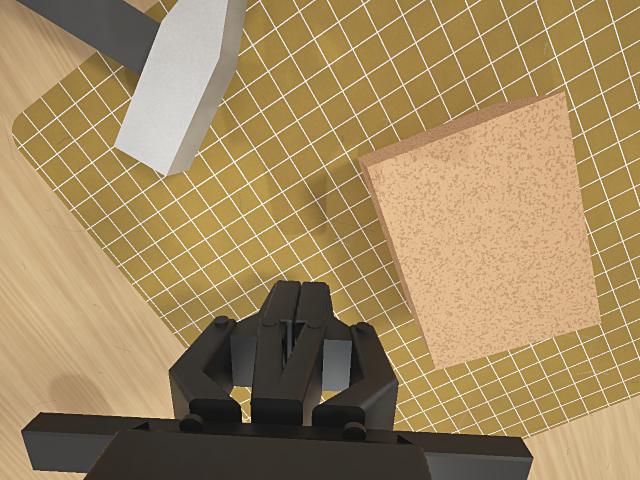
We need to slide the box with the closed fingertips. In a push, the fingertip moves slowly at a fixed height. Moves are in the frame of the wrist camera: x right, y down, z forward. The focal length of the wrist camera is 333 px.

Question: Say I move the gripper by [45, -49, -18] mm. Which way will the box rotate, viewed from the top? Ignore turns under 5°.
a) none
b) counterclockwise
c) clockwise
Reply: c

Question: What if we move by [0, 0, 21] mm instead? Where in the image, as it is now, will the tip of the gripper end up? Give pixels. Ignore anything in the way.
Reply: [303, 295]

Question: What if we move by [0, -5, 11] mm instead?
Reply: [302, 288]

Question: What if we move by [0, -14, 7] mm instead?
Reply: [301, 268]

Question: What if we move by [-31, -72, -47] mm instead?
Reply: [179, 79]
